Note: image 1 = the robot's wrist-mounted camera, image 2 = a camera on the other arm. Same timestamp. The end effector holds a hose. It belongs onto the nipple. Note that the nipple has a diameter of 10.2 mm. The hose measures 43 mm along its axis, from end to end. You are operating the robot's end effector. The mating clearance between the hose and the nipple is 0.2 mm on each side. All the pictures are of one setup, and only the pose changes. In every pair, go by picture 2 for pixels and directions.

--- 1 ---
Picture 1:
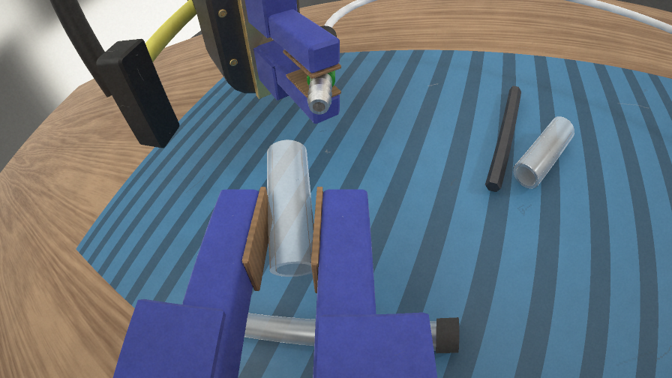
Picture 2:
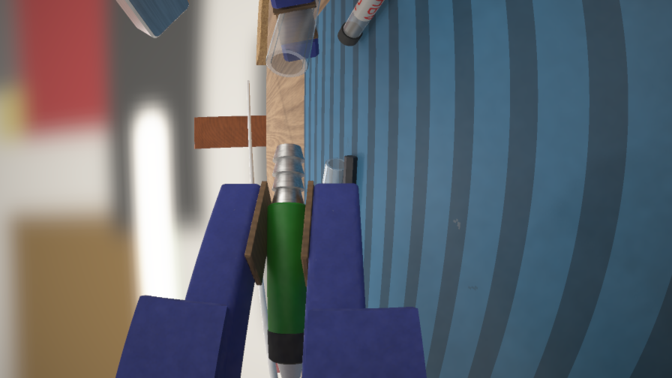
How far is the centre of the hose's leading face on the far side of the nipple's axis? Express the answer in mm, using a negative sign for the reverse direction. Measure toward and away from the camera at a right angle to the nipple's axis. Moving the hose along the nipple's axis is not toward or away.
-10.0

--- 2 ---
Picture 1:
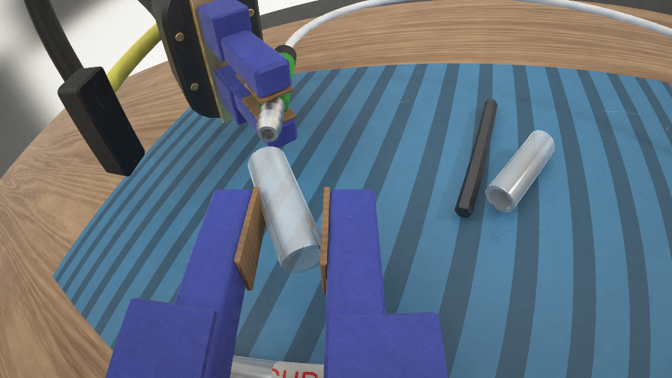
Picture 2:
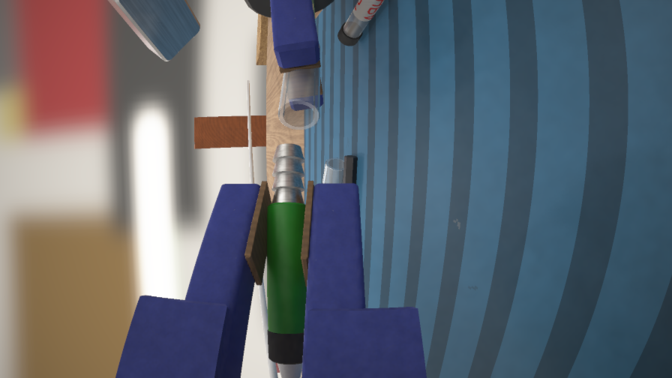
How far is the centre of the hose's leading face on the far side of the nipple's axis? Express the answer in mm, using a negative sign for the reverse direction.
0.2

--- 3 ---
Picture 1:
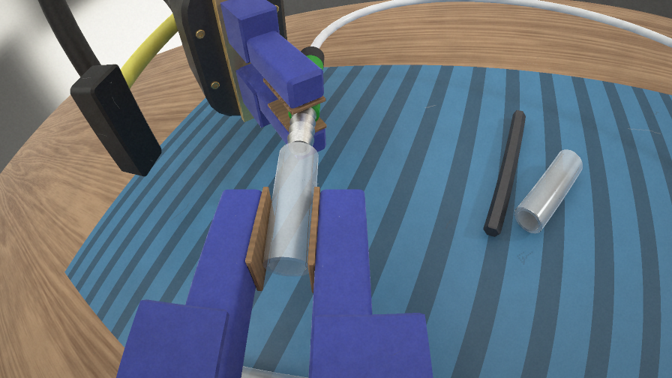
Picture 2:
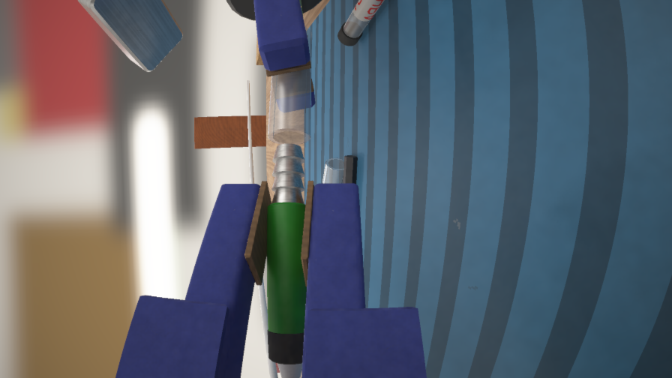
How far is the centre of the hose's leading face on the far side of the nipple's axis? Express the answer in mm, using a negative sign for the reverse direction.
0.0
